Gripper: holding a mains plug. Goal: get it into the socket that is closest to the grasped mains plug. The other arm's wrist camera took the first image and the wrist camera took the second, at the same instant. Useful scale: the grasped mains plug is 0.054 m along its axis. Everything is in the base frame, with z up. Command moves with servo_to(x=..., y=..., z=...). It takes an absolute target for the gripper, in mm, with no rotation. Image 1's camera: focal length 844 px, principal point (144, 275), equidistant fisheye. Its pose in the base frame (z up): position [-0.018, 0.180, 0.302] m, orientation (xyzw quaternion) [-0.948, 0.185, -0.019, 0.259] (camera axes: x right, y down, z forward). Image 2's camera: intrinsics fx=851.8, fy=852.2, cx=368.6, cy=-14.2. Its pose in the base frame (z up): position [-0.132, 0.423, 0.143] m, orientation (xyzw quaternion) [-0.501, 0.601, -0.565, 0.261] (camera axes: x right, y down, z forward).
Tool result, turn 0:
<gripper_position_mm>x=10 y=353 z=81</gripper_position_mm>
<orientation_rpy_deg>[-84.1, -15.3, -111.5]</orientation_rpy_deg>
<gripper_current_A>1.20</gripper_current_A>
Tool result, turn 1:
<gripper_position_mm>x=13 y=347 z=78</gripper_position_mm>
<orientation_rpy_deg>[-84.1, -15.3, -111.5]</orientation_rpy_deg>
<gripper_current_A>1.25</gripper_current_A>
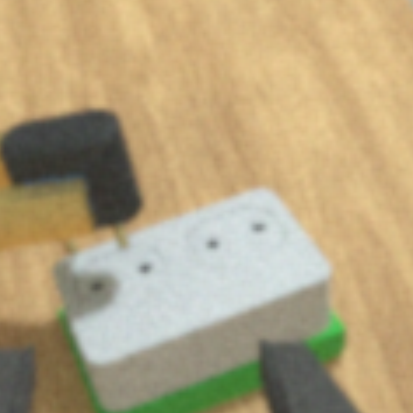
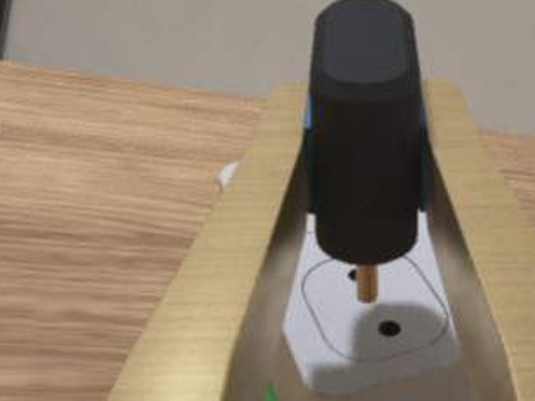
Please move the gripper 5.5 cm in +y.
servo_to(x=13, y=402, z=78)

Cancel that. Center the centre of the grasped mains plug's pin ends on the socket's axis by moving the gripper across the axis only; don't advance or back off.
servo_to(x=18, y=344, z=79)
